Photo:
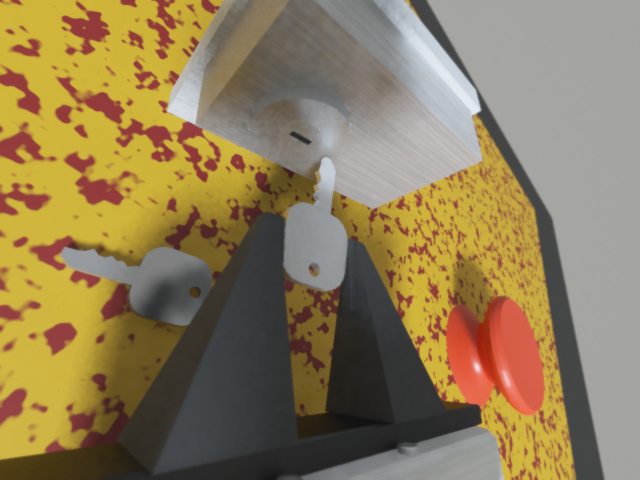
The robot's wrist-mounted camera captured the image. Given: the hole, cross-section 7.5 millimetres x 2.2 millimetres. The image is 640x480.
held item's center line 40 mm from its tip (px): (309, 279)
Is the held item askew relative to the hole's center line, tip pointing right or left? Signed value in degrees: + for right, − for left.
8
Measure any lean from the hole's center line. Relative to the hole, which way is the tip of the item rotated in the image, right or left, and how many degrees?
Right, 8 degrees
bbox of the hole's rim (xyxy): [288, 130, 312, 145]
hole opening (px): (300, 138)
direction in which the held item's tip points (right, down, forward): [0.12, -0.92, 0.36]
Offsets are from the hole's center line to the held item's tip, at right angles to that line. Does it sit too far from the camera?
Yes.
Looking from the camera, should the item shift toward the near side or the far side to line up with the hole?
Near side
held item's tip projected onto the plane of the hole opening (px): (326, 154)
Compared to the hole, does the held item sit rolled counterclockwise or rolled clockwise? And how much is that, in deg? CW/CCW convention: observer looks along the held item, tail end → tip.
counterclockwise, 2 degrees
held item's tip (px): (326, 159)
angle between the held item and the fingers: 7 degrees
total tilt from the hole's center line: 8 degrees
